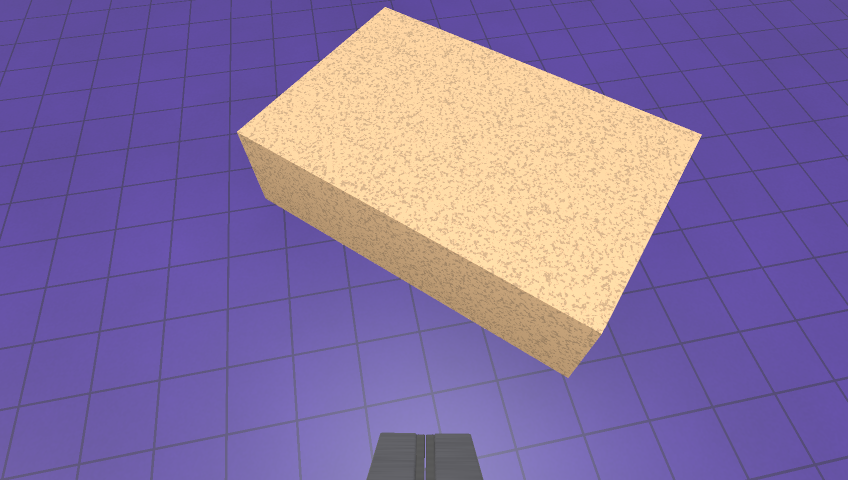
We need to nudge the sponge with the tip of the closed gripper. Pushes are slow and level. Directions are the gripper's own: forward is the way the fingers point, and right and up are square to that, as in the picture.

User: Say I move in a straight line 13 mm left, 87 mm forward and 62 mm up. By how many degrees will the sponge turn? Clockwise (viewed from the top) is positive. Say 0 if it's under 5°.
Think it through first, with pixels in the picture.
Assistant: The push goes from (425, 474) to (385, 85).
In the picture, it goes mostly up.
The center of mass is at (465, 169). Projected to the push's height, it's at (467, 149).
The push's line passes left of the center of mass.
Pushing up, left of the center of mass, turns it clockwise.
Answer: 26

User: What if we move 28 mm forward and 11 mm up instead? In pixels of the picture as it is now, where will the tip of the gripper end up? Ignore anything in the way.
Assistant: (426, 342)

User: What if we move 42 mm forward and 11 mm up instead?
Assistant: (426, 308)
